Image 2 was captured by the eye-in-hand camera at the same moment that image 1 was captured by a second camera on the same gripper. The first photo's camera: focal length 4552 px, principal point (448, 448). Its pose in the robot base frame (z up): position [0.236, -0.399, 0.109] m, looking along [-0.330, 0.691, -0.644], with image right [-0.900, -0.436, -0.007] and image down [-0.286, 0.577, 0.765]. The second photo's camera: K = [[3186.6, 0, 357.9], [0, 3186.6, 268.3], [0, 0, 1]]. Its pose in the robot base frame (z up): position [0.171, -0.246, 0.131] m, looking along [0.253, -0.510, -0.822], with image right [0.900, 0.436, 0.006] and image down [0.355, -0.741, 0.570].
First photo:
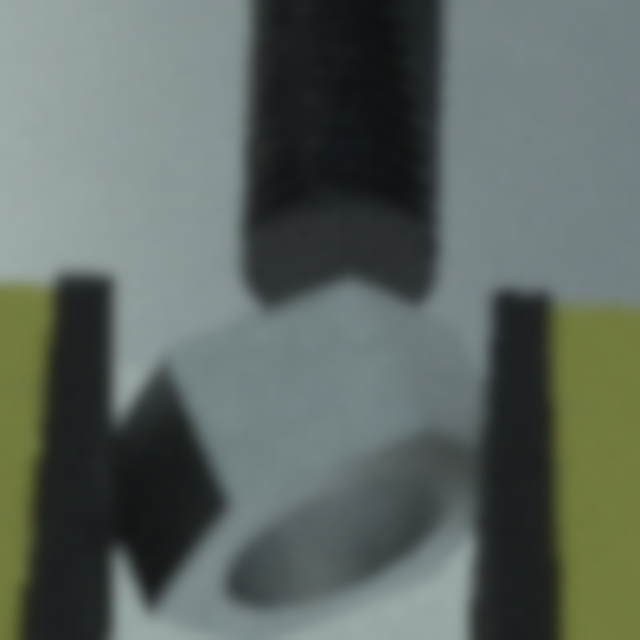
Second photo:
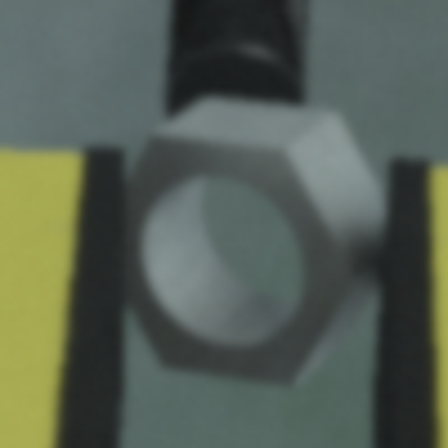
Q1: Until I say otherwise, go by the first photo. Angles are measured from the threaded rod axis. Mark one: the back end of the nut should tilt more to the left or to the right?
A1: left

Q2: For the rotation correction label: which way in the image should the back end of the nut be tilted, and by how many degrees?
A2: Left, 24.2°

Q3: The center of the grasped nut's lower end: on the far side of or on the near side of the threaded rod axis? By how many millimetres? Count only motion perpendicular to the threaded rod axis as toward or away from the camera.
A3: 1.5 mm to the near side

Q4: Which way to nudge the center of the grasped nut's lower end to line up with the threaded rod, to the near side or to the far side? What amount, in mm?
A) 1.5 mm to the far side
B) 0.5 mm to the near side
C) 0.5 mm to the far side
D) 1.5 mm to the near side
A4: A

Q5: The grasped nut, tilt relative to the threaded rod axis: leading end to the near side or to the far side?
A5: near side

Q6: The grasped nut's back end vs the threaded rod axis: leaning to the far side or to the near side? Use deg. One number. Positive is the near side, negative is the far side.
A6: -12.5

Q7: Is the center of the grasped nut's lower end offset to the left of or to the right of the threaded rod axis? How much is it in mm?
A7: 1.9 mm left

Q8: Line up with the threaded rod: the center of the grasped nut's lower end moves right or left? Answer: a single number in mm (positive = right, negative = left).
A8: 1.9
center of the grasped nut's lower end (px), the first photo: (267, 389)
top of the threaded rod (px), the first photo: (339, 272)
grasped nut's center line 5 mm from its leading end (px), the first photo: (336, 539)
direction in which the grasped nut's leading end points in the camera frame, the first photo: [-0.39, -0.82, 0.41]
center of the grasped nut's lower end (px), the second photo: (278, 219)
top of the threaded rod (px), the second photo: (234, 107)
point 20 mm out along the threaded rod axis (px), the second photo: (220, 405)
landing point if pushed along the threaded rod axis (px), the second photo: (280, 140)
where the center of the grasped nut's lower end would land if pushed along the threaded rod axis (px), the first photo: (273, 234)
